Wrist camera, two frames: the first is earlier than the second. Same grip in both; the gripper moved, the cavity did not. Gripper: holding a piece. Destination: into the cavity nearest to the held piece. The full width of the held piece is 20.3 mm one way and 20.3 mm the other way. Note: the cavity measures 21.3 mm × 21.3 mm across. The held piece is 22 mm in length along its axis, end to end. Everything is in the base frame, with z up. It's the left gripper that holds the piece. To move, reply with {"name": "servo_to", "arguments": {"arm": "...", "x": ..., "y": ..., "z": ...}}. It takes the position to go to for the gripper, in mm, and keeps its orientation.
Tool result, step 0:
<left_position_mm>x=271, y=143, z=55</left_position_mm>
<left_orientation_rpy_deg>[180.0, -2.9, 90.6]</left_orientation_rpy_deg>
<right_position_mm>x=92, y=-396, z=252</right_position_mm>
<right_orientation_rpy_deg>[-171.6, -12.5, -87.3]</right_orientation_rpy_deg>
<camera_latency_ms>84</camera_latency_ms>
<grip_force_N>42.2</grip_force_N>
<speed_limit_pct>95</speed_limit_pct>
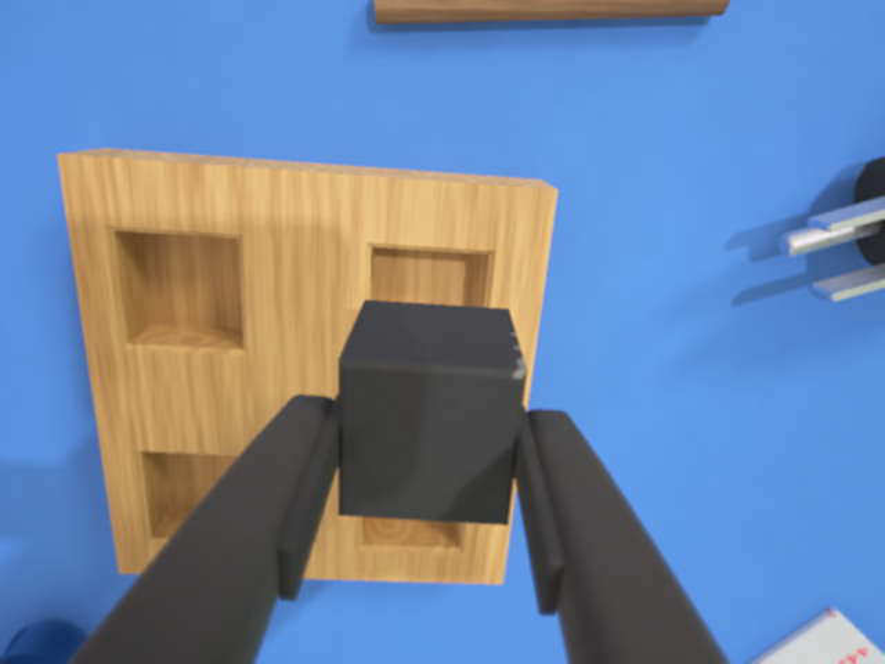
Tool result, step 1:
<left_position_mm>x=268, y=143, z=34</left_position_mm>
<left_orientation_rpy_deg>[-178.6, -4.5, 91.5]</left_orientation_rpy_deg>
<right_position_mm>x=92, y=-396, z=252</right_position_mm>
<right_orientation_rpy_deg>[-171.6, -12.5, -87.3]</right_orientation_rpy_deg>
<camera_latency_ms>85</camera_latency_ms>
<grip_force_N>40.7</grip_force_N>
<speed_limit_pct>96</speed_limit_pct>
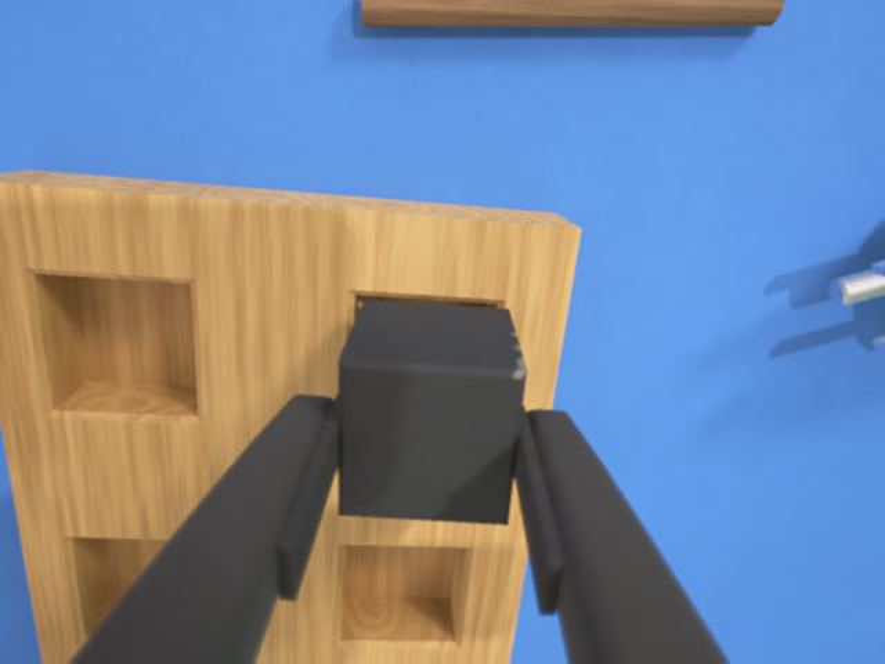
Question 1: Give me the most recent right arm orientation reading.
[-171.6, -12.5, -87.3]
